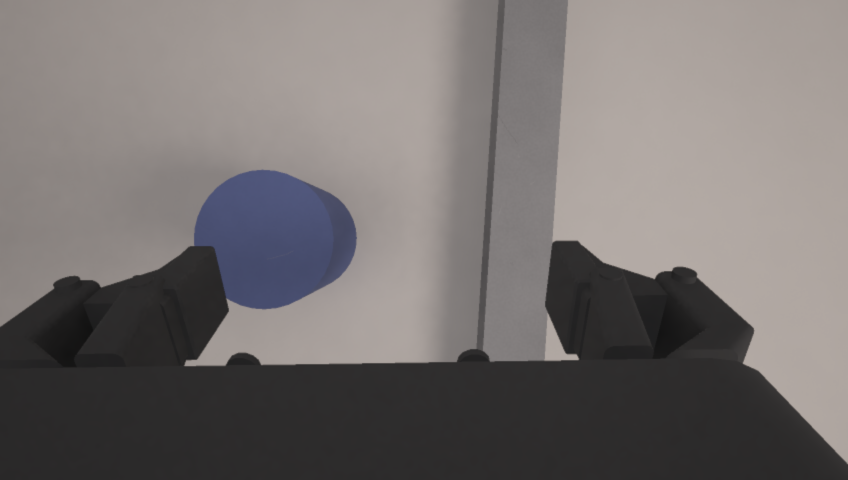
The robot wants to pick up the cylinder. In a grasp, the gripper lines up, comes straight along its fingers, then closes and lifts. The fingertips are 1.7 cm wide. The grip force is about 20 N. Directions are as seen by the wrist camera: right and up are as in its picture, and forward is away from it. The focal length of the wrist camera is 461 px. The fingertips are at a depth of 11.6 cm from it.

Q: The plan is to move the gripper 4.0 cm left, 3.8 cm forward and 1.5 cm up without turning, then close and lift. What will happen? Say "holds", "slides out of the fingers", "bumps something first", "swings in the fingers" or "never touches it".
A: holds

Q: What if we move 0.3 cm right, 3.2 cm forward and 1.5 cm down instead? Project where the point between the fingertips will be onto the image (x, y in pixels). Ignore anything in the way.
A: (401, 315)

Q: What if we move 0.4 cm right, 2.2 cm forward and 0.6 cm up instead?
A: (404, 249)

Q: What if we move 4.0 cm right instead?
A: (545, 277)

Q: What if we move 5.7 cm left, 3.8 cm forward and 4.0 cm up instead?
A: (224, 147)

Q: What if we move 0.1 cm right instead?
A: (389, 277)

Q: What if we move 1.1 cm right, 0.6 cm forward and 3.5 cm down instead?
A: (428, 409)
